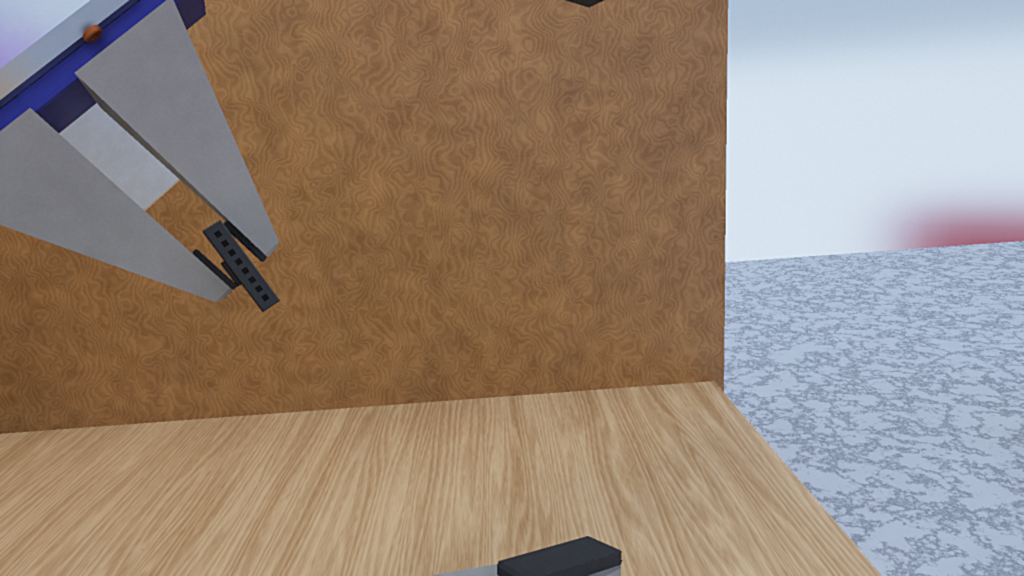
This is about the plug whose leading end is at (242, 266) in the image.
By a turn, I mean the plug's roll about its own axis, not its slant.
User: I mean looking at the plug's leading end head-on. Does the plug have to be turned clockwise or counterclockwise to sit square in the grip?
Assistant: counterclockwise
